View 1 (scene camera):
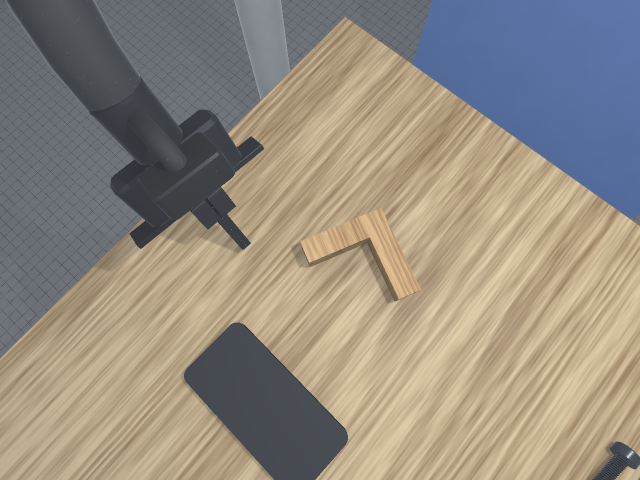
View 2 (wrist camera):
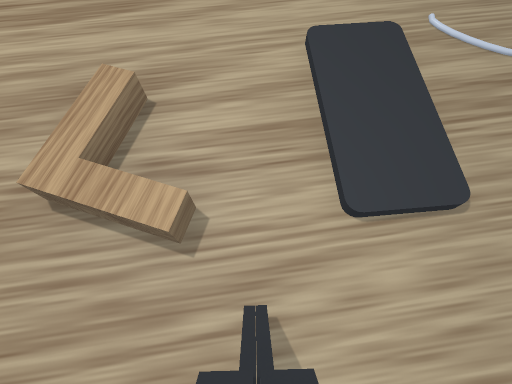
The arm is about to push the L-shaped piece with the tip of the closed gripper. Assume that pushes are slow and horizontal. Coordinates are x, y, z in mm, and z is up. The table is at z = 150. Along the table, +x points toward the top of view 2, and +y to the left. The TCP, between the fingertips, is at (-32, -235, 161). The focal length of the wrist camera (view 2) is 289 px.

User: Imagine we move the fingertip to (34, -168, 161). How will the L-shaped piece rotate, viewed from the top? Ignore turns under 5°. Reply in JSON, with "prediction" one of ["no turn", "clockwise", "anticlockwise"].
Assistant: {"prediction": "no turn"}
